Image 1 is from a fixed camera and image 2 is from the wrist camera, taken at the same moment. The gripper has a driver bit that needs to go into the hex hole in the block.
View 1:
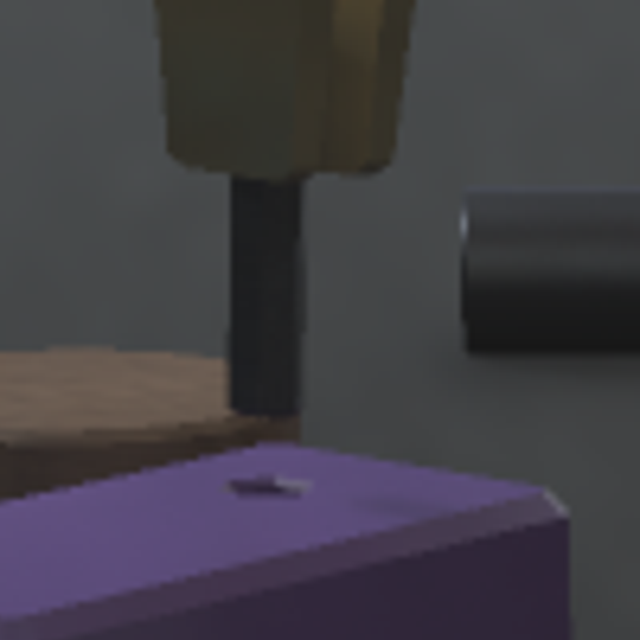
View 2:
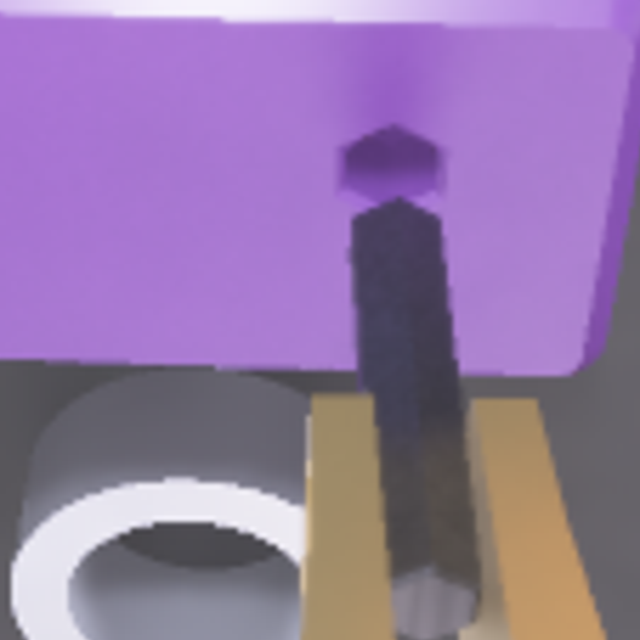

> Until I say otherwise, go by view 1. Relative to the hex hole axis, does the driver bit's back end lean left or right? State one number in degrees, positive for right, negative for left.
+3
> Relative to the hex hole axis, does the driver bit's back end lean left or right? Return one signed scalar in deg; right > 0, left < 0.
+3
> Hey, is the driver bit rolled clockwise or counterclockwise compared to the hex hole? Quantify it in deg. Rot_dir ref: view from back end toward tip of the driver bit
Clockwise, 1°
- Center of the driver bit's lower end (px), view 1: [265, 412]
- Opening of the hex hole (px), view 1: [266, 487]
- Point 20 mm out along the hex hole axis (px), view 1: [260, 242]
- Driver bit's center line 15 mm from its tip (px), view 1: [269, 228]
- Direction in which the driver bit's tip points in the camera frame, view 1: [-0.02, 1.00, -0.03]
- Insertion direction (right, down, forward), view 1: [0.03, 1.00, 0.00]
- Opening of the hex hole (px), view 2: [391, 174]
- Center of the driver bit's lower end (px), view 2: [394, 232]
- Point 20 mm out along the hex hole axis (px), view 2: [392, 380]
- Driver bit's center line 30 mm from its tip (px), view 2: [426, 587]
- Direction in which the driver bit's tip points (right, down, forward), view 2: [0.00, -0.74, 0.68]
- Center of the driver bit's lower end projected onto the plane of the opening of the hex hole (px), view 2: [393, 174]
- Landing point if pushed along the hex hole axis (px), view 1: [267, 486]
